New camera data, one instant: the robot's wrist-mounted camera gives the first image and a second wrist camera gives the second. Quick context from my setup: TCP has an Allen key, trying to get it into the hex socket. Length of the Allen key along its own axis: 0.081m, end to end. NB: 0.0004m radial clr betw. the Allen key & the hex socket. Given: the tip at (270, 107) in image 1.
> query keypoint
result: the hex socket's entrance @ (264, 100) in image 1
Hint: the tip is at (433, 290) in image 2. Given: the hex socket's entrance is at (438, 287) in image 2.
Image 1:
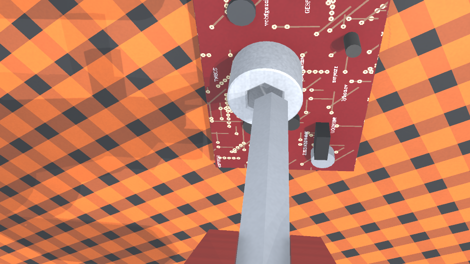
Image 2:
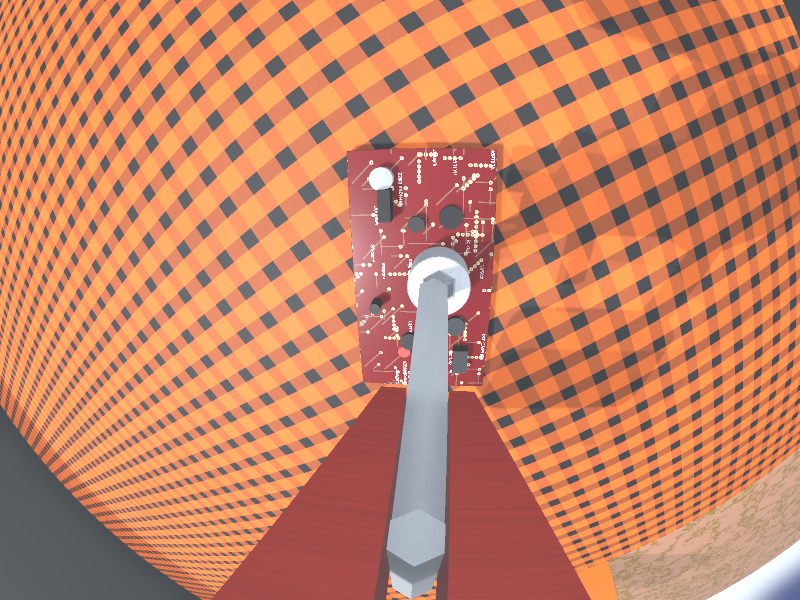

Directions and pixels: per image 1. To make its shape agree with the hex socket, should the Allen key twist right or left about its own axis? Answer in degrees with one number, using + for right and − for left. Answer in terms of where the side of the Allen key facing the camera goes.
-2.1
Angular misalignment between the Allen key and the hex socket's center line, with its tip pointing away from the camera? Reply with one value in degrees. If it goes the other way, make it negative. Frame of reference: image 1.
10.5
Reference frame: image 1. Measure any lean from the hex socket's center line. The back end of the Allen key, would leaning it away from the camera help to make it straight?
Yes
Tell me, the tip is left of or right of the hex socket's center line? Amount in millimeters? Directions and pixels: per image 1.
right, 1.7 mm
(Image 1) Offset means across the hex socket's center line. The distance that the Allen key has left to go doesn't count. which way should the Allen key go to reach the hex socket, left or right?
left
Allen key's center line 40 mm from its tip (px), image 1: (265, 218)
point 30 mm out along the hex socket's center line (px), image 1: (259, 189)
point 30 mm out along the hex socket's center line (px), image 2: (437, 332)
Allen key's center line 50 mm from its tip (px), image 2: (425, 422)
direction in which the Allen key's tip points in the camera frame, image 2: [0.10, -0.56, 0.82]
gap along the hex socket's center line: 2.8 mm
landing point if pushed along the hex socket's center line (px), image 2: (433, 287)
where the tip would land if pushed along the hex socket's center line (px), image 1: (271, 100)
